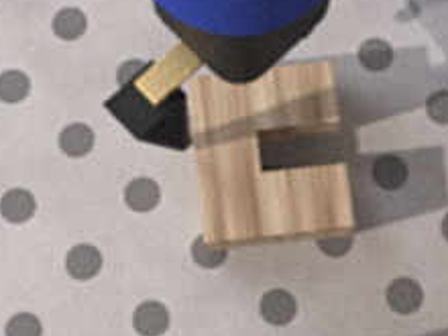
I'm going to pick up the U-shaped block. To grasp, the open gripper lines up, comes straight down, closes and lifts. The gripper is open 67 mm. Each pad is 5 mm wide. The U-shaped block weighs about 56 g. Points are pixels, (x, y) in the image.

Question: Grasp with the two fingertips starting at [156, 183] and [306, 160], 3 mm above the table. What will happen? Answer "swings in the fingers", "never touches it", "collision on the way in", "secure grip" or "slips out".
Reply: secure grip
